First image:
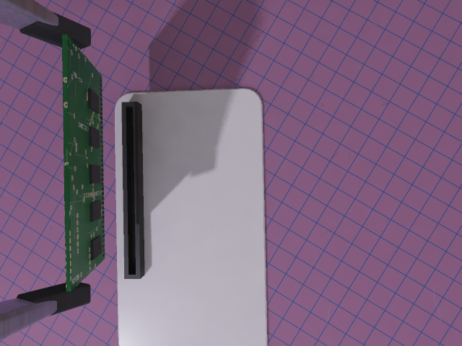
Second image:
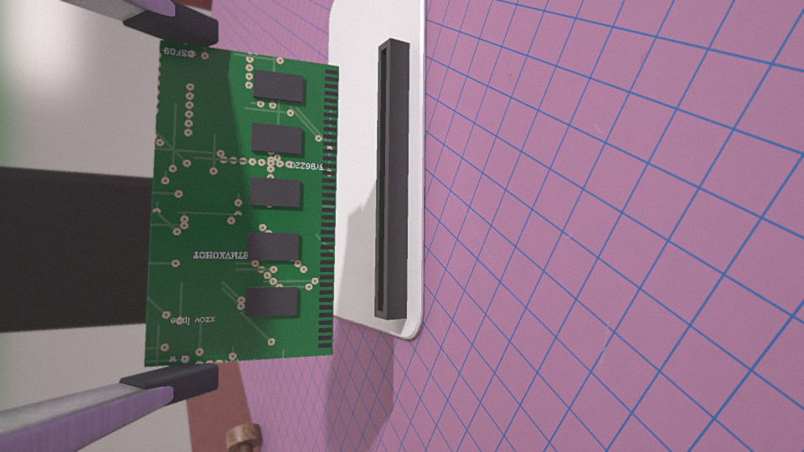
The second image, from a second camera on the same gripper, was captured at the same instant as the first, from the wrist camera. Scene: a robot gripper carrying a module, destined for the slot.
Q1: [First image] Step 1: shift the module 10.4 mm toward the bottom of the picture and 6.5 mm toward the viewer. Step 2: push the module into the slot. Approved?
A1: No. Swing the module's back end 11° away from the viewer, pivoting on its leading end. Then make that move, and push it straight in.
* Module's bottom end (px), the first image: (101, 167)
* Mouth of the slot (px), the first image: (130, 190)
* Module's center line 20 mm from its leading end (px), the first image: (88, 165)
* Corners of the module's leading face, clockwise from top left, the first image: (98, 80), (102, 80), (105, 254), (101, 254)
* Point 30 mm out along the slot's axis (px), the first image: (104, 192)
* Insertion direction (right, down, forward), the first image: [0.08, 0.01, 1.00]
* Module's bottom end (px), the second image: (335, 207)
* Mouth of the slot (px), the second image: (382, 177)
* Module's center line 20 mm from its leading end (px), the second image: (259, 204)
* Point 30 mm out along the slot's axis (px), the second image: (285, 168)
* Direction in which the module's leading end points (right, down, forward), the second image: [0.94, 0.04, 0.34]
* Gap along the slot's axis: 17.8 mm
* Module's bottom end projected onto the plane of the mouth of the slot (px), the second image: (392, 211)
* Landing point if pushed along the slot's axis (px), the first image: (117, 168)
